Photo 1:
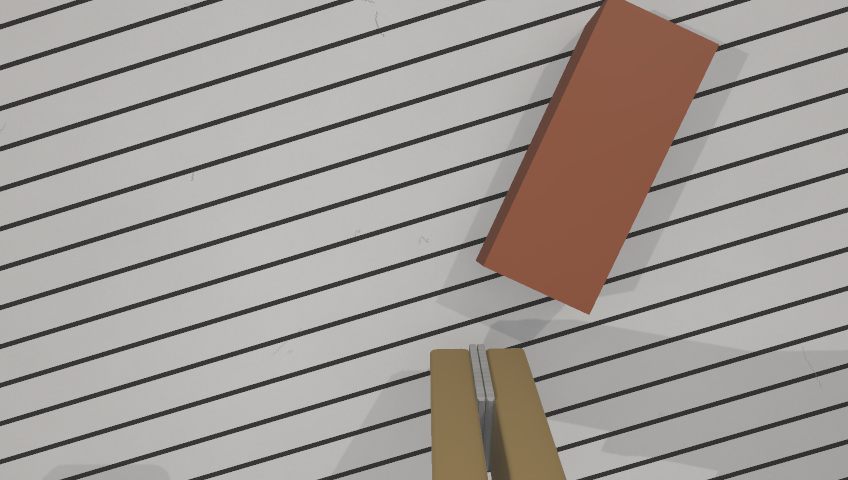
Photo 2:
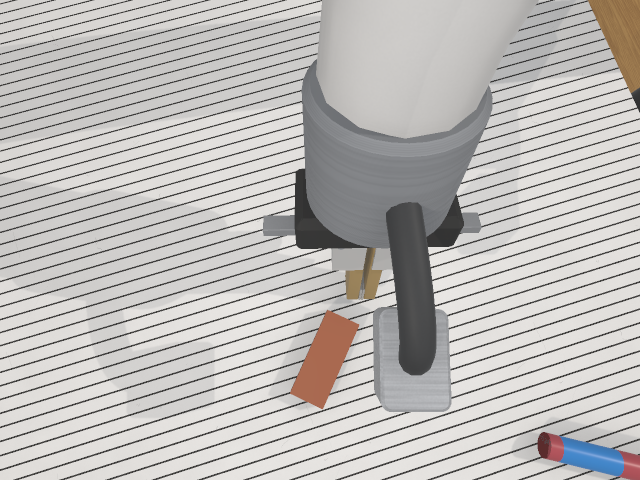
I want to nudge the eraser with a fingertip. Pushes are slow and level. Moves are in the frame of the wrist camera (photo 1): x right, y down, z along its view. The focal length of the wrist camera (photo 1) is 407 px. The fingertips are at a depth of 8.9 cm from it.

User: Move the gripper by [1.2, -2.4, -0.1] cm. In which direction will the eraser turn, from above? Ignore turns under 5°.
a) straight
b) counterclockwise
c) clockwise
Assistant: a

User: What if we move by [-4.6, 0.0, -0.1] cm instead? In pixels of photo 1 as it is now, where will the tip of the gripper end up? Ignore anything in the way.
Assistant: [263, 380]

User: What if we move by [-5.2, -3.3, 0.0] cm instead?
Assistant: [237, 229]

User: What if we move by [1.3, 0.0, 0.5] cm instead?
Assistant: [527, 370]
